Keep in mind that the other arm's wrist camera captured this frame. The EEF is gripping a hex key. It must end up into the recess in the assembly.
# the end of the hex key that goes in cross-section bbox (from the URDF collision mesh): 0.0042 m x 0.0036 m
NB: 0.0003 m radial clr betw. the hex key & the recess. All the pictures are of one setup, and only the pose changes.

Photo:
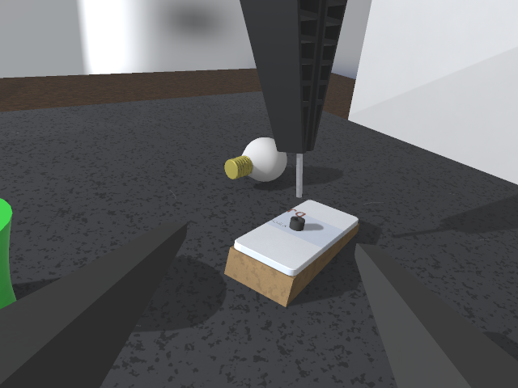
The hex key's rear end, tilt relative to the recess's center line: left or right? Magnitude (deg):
left, 9°
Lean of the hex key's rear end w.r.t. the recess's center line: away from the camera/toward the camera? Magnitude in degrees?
toward, 6°
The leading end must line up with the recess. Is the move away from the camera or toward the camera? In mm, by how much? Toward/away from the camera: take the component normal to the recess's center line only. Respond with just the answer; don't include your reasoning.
away, 3.6 mm
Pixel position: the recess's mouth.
x=298, y=219

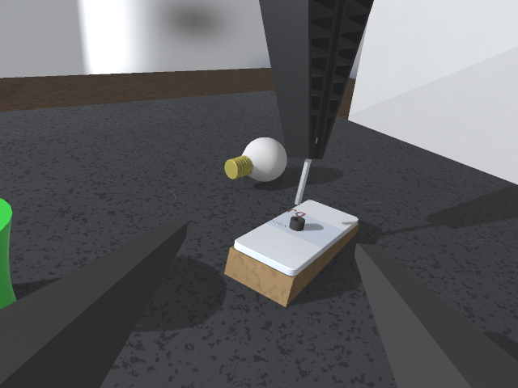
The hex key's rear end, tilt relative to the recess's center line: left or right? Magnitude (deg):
right, 2°
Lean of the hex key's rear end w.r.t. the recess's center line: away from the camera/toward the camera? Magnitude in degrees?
away, 7°
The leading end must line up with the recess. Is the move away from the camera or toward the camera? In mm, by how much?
toward, 1.3 mm
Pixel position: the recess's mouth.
x=298, y=219

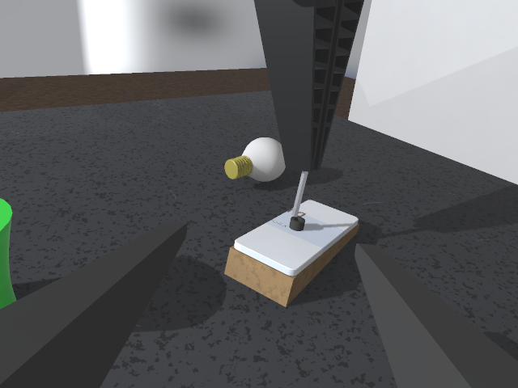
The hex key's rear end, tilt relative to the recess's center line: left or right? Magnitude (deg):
right, 2°
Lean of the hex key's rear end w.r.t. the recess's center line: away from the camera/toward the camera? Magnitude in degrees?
away, 5°
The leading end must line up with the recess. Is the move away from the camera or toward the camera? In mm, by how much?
away, 1.5 mm
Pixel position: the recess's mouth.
x=298, y=219

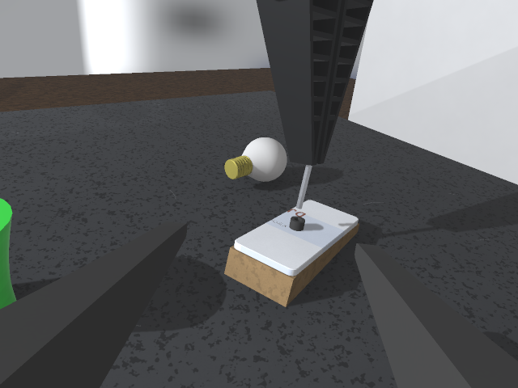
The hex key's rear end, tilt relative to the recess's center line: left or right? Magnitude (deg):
right, 2°
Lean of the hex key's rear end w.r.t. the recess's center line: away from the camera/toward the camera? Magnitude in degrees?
0°
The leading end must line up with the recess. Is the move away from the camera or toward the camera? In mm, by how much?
toward, 0.5 mm
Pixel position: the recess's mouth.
x=298, y=219

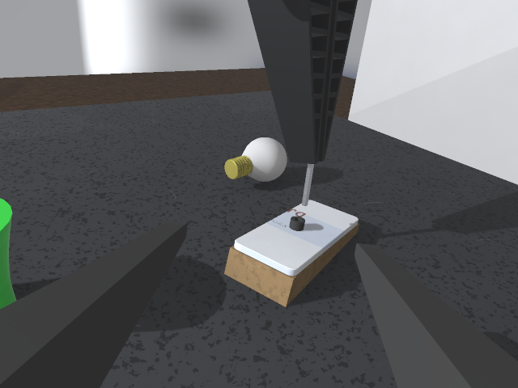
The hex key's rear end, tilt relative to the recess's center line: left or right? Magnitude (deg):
left, 3°
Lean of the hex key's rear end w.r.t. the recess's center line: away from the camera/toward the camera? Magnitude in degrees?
toward, 7°
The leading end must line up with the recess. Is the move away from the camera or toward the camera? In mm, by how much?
toward, 2.2 mm
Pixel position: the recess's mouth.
x=298, y=219

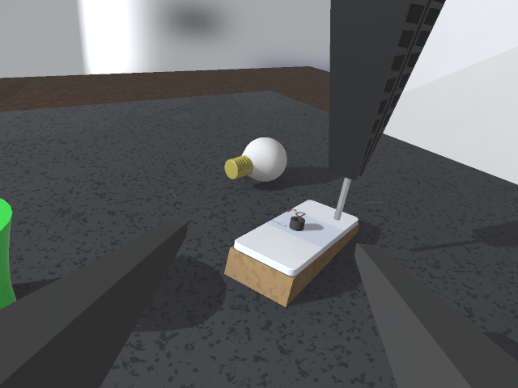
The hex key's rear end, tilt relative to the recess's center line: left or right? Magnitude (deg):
right, 1°
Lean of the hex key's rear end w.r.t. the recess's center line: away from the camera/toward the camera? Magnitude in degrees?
toward, 3°
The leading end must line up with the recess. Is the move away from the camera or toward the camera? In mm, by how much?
away, 7.2 mm
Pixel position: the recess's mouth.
x=298, y=219

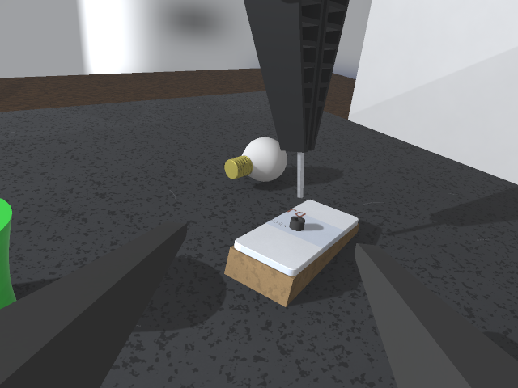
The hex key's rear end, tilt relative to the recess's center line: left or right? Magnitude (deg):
left, 11°
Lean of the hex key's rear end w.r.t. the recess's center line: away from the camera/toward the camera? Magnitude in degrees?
away, 5°
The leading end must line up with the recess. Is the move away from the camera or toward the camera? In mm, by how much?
toward, 0.7 mm
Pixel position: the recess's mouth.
x=298, y=219

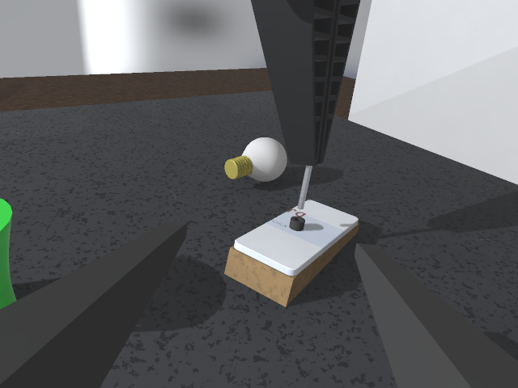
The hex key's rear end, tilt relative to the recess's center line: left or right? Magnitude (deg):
0°
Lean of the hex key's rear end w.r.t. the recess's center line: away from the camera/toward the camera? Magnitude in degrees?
0°
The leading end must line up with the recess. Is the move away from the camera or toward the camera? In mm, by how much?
0.0 mm
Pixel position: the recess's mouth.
x=298, y=219
